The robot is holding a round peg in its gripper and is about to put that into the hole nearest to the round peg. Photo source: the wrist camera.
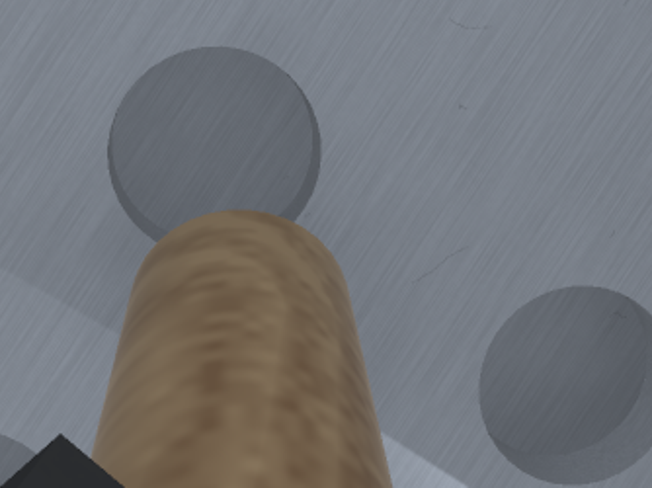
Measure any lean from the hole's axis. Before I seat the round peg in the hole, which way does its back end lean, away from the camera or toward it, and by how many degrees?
Away from the camera, by 9.3 degrees.

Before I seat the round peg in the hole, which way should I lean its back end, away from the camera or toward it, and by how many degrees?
Toward the camera, by 9.3 degrees.

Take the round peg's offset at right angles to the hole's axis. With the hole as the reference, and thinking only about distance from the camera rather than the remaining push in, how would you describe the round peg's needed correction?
Closer to the camera
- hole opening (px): [215, 152]
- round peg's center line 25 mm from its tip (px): [238, 472]
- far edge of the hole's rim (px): [235, 255]
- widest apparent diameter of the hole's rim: 214 px
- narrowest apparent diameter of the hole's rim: 209 px
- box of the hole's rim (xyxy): [107, 46, 321, 257]

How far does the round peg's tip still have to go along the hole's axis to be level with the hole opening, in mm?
Can't tell exactly from nearly end-on: about 0 to 9 mm. A side view would help.
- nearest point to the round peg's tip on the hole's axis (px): [217, 164]
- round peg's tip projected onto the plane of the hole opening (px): [236, 291]
